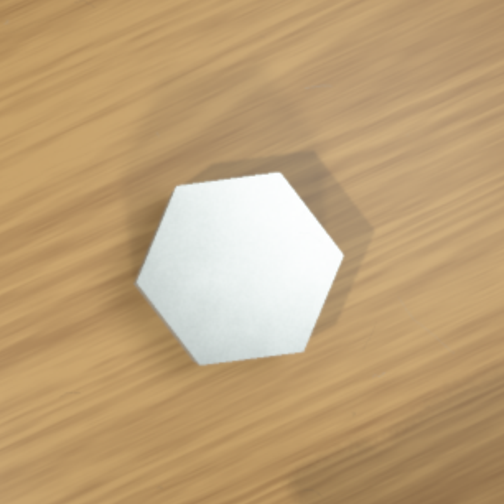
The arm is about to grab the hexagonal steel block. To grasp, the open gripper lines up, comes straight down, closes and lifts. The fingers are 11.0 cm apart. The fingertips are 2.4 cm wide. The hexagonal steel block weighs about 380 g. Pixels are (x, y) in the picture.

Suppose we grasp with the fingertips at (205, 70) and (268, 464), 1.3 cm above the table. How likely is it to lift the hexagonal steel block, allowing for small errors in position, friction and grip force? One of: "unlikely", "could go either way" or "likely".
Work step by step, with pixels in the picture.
Way in: clear.
The fingers overlap it by 1.2 cm from their tips.
Width at the pads: 4.8 cm
Once gripped, the pads press on it head-on.
Weight: about 380 g
Center of mass: (234, 269), 0.0 cm horizontally from the middle of where it's gripped
The pads can hold that.
Answer: likely
